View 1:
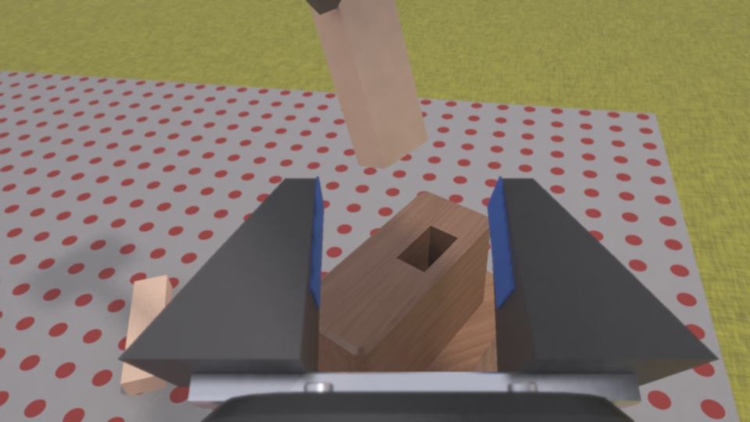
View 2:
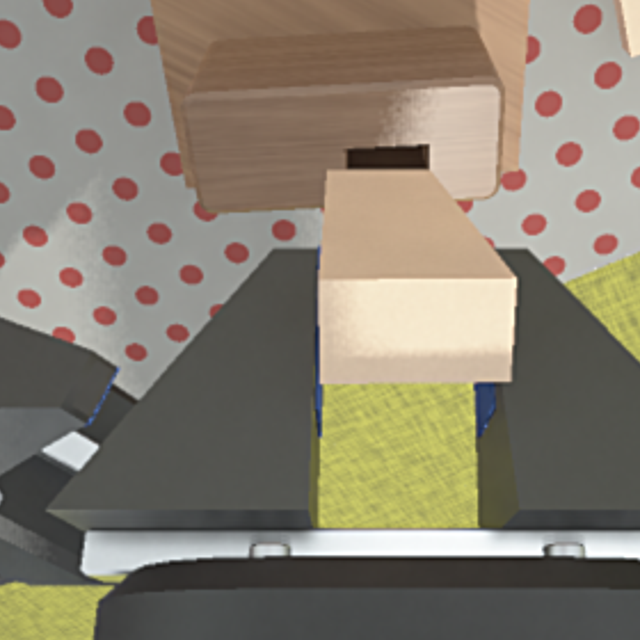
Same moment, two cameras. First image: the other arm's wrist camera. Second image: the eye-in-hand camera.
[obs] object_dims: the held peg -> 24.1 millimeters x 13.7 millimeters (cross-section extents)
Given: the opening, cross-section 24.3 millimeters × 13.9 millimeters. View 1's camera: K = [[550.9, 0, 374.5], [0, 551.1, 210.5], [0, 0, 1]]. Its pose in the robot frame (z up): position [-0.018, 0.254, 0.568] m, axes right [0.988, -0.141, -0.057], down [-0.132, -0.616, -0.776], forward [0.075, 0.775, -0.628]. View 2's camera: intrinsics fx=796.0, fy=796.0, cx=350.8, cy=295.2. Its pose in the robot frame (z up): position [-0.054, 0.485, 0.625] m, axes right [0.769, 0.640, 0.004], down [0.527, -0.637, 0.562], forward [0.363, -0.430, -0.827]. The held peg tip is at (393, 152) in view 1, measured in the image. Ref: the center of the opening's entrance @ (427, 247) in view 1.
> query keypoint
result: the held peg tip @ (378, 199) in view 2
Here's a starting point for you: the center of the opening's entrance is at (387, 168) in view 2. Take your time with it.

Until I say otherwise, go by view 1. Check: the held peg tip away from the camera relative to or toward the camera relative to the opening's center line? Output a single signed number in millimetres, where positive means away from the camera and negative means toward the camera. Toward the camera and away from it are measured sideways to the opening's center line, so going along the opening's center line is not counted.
4.7
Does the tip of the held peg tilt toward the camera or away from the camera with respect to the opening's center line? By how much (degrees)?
11.8 deg toward
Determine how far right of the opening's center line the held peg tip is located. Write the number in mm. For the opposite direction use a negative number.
-12.3
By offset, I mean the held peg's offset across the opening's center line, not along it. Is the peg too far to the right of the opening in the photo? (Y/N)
N
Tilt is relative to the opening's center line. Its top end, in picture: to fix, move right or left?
right
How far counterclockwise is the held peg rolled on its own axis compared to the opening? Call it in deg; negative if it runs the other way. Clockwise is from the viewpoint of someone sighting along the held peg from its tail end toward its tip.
-3.2
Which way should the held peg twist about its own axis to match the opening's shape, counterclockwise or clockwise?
Counterclockwise
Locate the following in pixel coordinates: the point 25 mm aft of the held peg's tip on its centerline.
(376, 87)
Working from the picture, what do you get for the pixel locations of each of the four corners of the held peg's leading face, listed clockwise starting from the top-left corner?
(358, 165), (401, 138), (428, 140), (385, 168)
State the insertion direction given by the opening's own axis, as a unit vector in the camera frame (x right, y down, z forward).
[0.06, 0.78, 0.63]
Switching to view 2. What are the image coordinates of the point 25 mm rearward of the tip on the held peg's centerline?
(384, 221)
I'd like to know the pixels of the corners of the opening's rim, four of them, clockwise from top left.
(344, 148), (429, 143), (429, 188), (347, 192)
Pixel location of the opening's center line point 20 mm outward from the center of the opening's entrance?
(390, 200)
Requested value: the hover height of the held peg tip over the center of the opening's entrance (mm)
43.3
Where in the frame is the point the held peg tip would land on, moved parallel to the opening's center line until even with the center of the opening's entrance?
(373, 127)
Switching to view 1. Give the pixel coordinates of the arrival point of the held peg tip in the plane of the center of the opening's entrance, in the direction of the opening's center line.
(397, 240)
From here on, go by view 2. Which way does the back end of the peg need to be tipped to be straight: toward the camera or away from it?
The back end needs to be tipped away from the camera.
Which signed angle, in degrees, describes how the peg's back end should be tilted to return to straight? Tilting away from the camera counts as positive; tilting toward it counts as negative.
+17.0°
